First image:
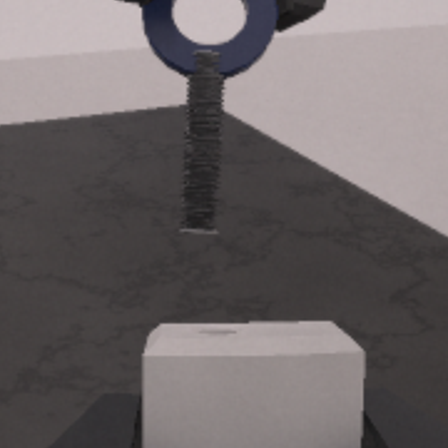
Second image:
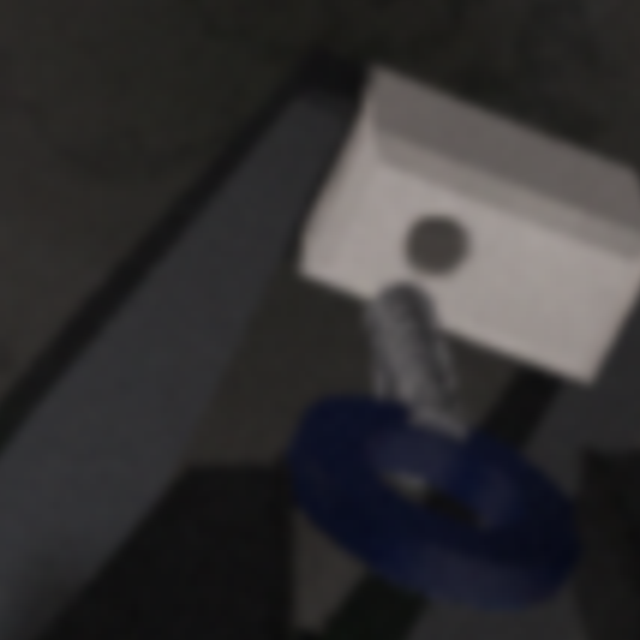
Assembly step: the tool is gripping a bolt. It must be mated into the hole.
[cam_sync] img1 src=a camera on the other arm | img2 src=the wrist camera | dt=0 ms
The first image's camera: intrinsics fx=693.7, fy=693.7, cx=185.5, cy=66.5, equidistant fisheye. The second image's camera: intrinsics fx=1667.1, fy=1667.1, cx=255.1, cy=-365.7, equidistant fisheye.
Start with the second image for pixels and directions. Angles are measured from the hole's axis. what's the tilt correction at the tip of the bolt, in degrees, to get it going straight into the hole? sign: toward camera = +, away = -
+2°
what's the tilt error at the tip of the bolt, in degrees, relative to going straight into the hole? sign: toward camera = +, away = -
-2°
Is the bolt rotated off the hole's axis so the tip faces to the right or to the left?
left
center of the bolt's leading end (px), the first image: (198, 233)
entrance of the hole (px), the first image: (217, 329)
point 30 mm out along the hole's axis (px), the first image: (218, 132)
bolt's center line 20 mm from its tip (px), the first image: (205, 100)
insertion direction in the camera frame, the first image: [-0.01, 0.98, -0.19]
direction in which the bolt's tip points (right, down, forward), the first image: [-0.05, 0.97, -0.25]
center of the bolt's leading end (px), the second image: (402, 310)
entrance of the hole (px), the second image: (437, 246)
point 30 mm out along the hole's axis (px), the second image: (442, 390)
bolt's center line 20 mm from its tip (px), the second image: (419, 409)
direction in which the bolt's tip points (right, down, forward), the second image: [0.02, 0.01, 1.00]
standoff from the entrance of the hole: 15 mm
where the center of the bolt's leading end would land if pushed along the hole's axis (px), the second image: (403, 246)
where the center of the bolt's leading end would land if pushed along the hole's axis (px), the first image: (197, 331)
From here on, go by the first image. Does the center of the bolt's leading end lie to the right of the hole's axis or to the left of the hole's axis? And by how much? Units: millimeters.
3 mm left
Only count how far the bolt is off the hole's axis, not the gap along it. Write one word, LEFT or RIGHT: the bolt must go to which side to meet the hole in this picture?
RIGHT
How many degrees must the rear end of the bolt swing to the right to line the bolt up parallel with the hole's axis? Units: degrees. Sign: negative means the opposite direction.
-3
